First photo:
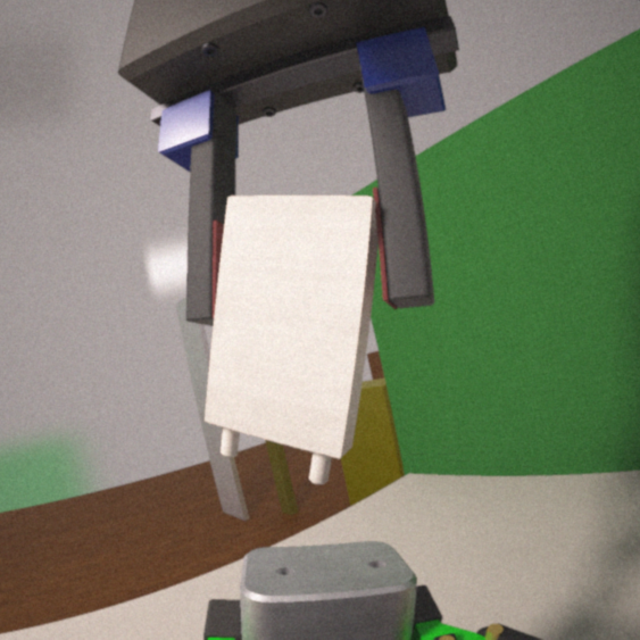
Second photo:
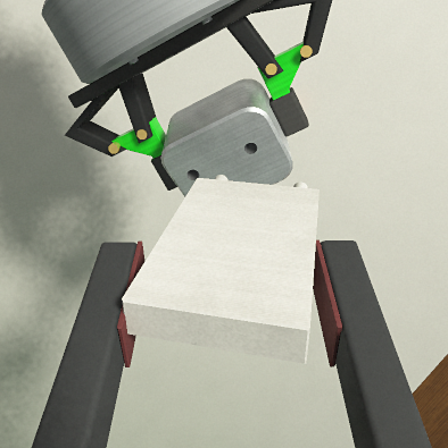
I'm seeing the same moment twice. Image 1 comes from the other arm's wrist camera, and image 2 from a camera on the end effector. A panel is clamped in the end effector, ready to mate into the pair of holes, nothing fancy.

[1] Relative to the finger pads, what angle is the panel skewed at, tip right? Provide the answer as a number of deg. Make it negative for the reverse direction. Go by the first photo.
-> -12
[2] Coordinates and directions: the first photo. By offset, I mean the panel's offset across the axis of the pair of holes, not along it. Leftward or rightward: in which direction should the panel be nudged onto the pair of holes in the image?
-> Rightward
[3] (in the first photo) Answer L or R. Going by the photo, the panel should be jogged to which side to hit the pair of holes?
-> R
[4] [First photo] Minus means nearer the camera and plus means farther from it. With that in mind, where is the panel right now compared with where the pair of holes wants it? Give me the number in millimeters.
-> -4.0 mm
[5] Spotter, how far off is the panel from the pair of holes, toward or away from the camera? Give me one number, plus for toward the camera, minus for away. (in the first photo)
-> +4.0 mm
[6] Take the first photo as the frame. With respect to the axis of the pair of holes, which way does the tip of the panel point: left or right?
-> Left
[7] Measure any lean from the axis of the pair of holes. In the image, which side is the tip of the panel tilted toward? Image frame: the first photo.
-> Left
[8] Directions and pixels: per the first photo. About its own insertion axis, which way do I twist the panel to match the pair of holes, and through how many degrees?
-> Counterclockwise, through 28 degrees.
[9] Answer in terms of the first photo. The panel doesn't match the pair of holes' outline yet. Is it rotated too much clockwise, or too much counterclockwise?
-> It's rotated too much clockwise.
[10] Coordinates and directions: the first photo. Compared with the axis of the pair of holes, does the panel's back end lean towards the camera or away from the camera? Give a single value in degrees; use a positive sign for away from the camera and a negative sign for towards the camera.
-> -11
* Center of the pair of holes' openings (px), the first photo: (331, 568)
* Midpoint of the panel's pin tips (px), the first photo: (271, 468)
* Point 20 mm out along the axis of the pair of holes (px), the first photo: (332, 503)
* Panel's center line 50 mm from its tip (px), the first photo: (294, 274)
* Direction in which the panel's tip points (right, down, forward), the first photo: [-0.11, 0.99, 0.04]
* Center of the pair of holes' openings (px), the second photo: (221, 161)
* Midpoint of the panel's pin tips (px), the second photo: (260, 183)
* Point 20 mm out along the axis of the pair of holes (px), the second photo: (221, 189)
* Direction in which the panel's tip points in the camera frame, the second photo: [0.22, -0.42, 0.88]
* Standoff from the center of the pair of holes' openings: 31.3 mm
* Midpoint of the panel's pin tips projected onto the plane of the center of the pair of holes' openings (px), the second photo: (255, 139)
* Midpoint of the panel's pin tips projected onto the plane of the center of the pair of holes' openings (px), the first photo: (273, 575)
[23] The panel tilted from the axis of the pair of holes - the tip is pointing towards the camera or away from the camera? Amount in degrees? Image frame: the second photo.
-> Away, 8 degrees
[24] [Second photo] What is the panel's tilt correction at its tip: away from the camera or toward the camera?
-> The tip needs 8° toward the camera.
